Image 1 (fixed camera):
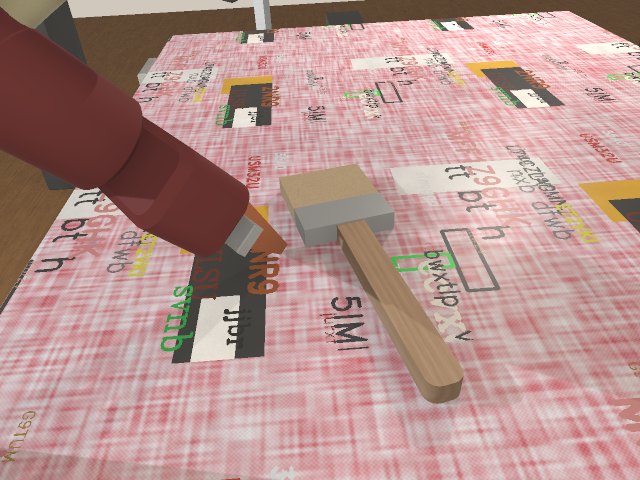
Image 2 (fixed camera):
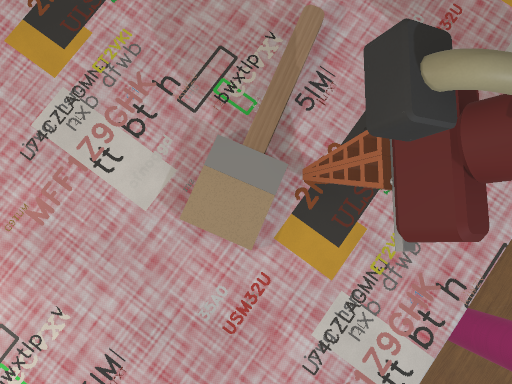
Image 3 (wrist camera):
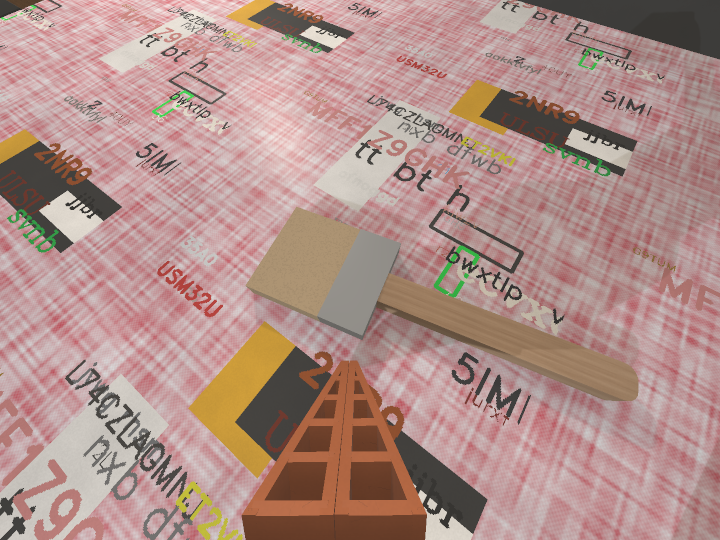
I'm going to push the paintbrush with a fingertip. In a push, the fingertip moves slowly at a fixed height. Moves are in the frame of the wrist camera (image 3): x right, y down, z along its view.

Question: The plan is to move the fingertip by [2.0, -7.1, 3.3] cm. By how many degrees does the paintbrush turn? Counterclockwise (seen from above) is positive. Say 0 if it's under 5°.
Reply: -29
